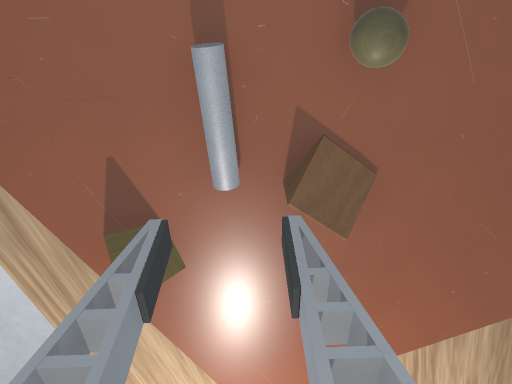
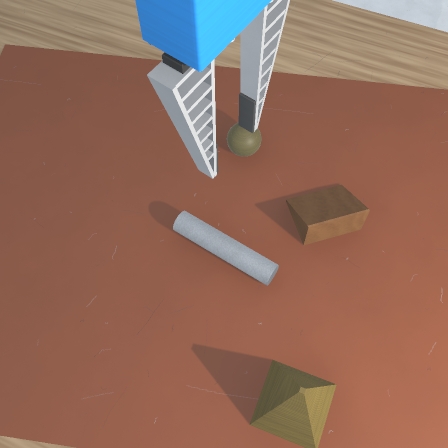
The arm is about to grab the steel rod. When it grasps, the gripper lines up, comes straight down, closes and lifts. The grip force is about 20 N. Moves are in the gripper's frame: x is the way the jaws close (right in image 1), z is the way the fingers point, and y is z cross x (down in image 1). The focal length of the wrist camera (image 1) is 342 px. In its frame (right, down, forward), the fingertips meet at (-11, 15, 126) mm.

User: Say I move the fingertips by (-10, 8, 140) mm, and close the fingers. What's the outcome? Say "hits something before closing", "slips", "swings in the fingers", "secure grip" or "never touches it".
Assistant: secure grip

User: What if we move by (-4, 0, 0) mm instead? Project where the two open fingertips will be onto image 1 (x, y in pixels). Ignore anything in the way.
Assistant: (159, 233) and (270, 230)

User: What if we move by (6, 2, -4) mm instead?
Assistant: (186, 245) and (299, 241)

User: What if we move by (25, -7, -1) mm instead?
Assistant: (236, 217) and (352, 213)

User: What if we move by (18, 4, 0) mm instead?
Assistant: (220, 240) and (330, 237)
